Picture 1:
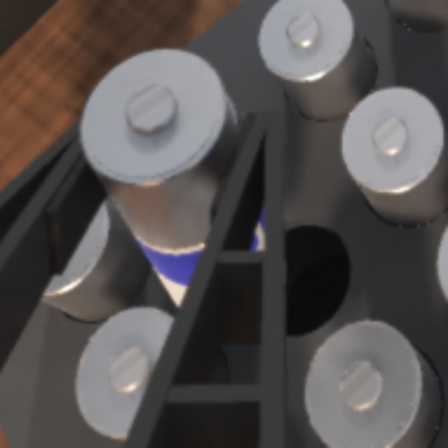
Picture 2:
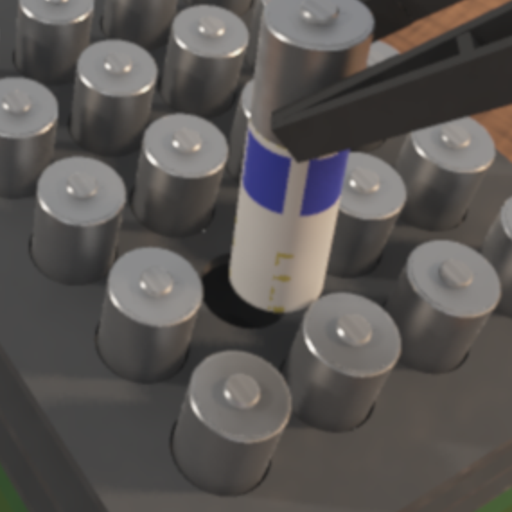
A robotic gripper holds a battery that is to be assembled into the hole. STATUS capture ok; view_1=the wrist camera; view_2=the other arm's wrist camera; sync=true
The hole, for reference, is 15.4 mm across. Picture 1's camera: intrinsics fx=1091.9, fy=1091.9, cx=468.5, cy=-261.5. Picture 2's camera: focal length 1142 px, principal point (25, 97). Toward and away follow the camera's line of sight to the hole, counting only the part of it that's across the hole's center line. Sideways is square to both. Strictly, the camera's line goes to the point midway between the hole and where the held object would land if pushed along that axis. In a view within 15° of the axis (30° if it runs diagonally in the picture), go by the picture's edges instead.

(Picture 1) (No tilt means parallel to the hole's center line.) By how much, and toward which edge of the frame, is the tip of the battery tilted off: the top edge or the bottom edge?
6° toward the bottom edge
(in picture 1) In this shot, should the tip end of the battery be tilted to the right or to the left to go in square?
It should be tilted to the right.
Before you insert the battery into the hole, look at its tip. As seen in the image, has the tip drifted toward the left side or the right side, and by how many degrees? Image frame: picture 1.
The left side, 7 degrees
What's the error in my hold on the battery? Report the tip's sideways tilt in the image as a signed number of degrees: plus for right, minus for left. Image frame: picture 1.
-7°
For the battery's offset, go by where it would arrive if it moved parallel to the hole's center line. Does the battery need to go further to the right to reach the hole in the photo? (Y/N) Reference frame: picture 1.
Y
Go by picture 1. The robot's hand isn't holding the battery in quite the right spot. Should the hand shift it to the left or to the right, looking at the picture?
It should shift it to the right.
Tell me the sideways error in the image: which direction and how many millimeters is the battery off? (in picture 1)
Left, 6 mm
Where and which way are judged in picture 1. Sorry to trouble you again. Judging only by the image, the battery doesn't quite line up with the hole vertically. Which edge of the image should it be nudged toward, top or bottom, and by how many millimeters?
Top, 3 mm
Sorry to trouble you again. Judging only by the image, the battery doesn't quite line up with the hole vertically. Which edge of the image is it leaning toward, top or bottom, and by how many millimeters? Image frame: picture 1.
Bottom, 3 mm
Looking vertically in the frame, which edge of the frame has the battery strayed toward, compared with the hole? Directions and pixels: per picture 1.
The bottom edge
